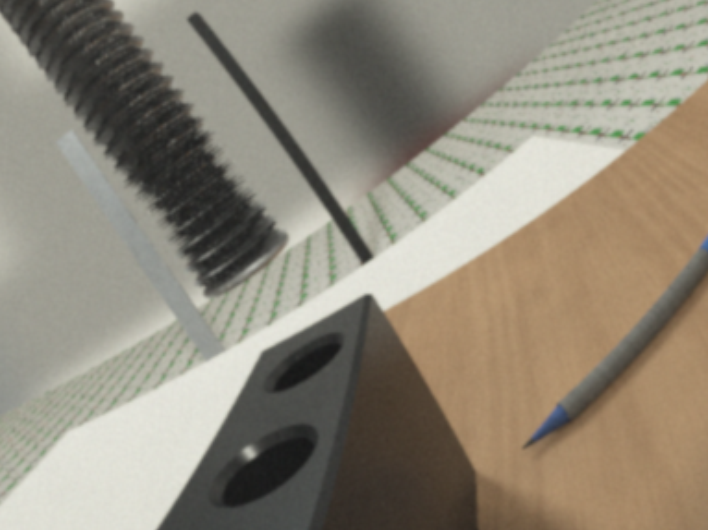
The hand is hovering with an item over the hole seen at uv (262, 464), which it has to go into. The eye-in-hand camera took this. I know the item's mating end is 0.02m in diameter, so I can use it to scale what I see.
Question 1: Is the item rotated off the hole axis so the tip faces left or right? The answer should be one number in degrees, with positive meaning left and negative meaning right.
-1
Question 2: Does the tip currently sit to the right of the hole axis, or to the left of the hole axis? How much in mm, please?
right, 18 mm
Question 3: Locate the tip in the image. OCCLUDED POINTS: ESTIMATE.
[248, 269]
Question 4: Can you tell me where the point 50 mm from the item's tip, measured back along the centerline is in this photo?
[91, 55]
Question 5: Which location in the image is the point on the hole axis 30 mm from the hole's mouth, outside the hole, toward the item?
[178, 344]
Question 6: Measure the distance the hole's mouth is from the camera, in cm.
11.9 cm
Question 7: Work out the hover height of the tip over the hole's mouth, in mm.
34 mm
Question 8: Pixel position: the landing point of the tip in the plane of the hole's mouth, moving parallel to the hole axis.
[341, 408]
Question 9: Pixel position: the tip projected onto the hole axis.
[166, 326]
